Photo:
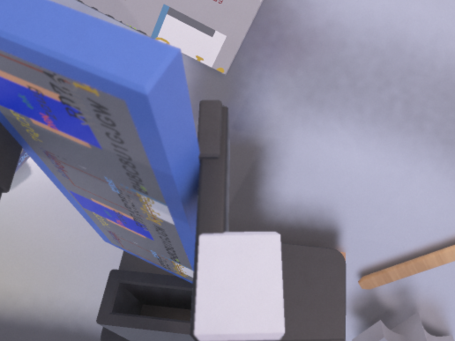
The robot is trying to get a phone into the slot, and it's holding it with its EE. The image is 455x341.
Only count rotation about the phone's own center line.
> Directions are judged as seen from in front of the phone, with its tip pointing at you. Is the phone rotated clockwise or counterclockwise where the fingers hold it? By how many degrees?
counterclockwise, 25°
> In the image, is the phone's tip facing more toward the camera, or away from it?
away
